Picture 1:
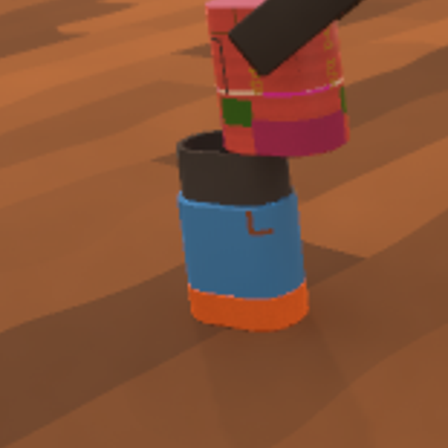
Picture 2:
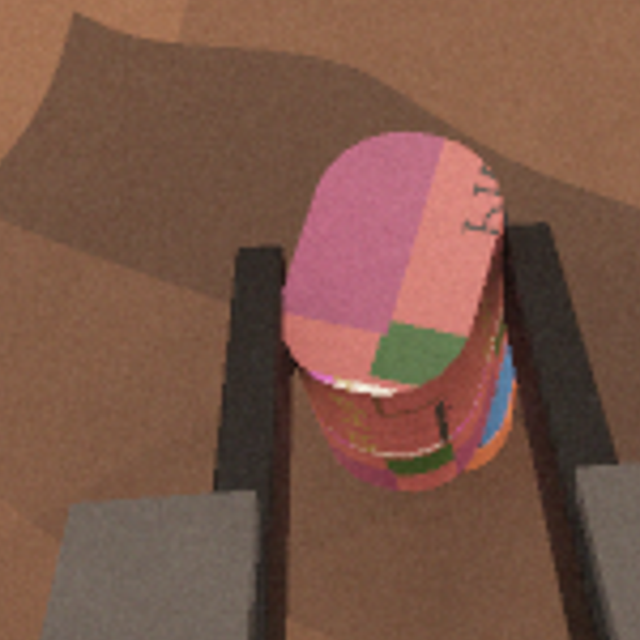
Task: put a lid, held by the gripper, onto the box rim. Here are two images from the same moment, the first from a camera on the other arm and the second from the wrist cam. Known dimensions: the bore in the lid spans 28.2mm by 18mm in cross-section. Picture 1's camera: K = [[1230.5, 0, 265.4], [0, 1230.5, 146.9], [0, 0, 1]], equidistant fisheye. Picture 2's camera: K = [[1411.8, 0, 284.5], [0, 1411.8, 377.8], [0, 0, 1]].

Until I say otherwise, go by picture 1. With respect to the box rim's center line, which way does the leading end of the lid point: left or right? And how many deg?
1.5 degrees right
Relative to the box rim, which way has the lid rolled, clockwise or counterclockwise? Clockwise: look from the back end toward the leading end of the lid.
clockwise
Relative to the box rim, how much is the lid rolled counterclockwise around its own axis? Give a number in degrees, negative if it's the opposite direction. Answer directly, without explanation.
-2.9
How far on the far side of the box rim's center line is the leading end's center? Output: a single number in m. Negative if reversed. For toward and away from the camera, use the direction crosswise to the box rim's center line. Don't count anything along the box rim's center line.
-0.008
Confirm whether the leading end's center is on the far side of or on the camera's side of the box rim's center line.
camera's side
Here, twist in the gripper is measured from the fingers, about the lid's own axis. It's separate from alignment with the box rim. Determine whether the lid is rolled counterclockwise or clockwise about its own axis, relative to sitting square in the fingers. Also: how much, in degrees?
19.6 degrees clockwise
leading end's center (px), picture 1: (286, 142)
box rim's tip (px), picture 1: (230, 142)
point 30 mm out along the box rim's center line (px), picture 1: (216, 19)
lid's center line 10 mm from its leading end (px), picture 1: (281, 101)
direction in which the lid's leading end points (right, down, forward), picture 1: [0.13, 0.95, 0.27]
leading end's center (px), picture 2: (416, 377)
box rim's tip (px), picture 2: (434, 269)
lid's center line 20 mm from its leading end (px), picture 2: (402, 313)
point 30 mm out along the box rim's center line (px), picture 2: (415, 160)
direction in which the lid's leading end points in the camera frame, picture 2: [0.16, 0.36, 0.92]
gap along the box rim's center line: 0.001 m
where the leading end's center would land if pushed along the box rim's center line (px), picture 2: (416, 378)
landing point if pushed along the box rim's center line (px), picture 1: (287, 145)
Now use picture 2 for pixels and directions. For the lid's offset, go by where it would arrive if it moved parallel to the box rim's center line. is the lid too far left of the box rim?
yes
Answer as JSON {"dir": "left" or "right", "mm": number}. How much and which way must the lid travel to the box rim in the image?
{"dir": "right", "mm": 5}
